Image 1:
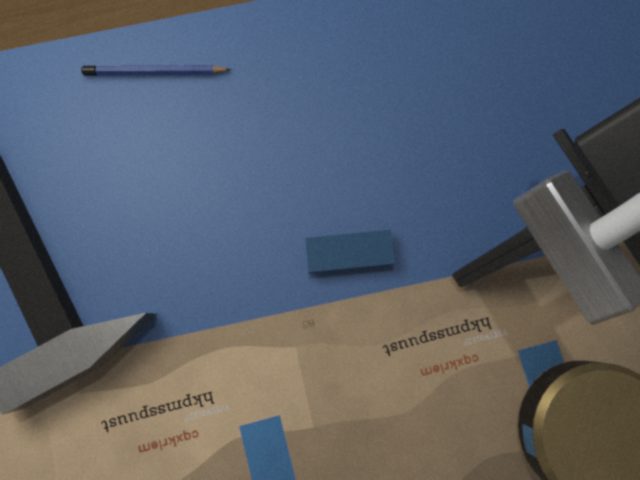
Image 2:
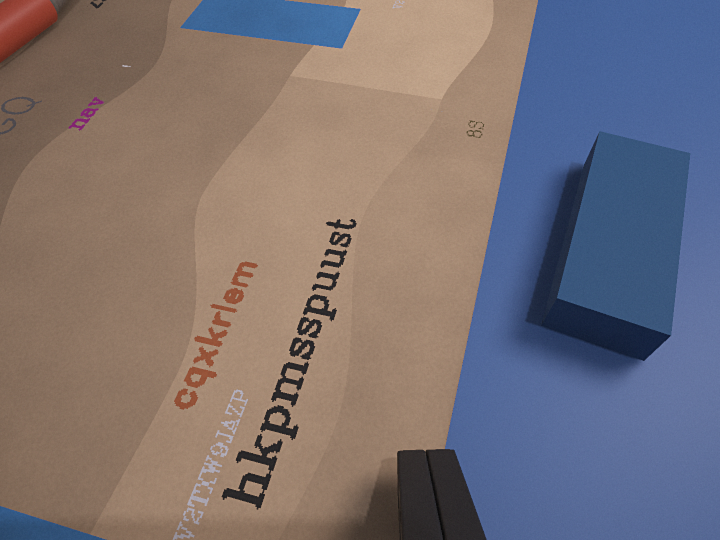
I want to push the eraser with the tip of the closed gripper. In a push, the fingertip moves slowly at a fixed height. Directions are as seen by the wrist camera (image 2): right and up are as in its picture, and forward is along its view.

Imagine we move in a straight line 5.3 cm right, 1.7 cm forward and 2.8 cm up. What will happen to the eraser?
It slides, and turns counterclockwise by about 20° (seen from above).
